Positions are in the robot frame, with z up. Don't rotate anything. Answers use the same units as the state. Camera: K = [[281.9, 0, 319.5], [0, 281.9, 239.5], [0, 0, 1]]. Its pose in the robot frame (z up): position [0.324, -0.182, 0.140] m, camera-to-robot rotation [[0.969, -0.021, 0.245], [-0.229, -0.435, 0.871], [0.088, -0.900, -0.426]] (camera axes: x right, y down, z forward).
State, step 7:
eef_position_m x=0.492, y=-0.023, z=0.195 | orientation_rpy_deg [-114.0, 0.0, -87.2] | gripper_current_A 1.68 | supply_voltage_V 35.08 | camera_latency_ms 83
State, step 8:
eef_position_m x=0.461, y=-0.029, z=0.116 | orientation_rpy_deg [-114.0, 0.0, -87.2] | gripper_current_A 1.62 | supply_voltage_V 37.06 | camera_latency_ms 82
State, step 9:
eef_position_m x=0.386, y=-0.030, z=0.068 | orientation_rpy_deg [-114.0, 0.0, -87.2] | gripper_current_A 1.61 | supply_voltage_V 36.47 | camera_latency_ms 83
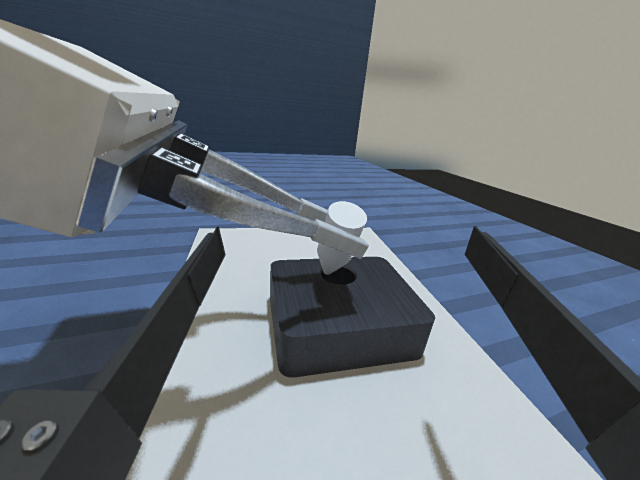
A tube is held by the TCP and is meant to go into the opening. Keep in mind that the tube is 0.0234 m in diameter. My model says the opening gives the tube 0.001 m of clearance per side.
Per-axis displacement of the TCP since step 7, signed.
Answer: x=-0.106, y=-0.007, z=-0.127
